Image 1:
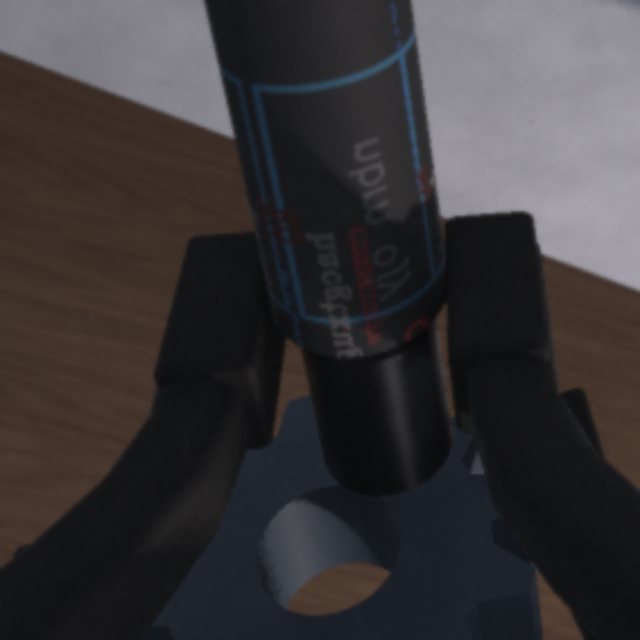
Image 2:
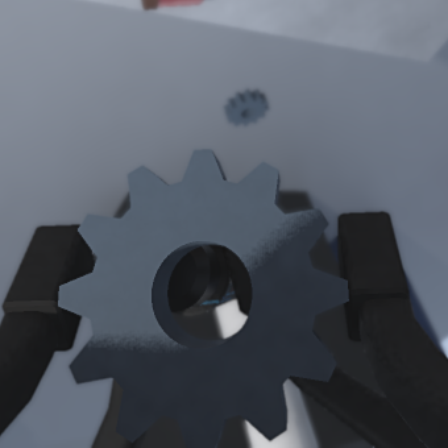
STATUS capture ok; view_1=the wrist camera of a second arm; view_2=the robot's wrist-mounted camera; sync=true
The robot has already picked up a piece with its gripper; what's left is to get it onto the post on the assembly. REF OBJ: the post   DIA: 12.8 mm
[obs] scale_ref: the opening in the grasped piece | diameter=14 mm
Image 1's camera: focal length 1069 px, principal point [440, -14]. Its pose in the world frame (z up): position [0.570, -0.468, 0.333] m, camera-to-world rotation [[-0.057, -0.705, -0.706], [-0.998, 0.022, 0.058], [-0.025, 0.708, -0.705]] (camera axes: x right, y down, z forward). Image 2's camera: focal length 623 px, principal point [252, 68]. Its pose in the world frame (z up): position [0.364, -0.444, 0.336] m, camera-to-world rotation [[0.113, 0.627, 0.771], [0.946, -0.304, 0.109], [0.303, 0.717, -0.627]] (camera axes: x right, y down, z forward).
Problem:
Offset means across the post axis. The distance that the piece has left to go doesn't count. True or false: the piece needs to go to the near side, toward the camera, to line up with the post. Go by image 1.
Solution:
False
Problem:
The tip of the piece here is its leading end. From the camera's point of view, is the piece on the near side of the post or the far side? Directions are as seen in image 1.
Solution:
The near side.
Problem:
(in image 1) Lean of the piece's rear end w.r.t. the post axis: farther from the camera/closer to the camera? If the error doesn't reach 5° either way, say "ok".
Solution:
ok
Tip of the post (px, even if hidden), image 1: [390, 455]
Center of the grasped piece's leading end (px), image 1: [328, 546]
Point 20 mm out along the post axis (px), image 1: [415, 593]
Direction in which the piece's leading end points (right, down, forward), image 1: [-0.11, -0.91, -0.41]
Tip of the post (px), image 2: [170, 271]
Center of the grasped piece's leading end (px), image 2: [212, 291]
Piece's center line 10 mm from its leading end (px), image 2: [203, 293]
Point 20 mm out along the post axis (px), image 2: [143, 271]
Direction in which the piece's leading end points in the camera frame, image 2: [0.06, 0.31, 0.95]
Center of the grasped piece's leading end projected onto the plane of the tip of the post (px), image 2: [216, 290]
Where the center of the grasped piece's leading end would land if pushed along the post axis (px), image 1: [319, 504]
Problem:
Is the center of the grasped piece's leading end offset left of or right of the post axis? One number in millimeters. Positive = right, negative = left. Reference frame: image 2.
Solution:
7.7
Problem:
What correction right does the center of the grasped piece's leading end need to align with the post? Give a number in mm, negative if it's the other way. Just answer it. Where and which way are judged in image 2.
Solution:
-7.7
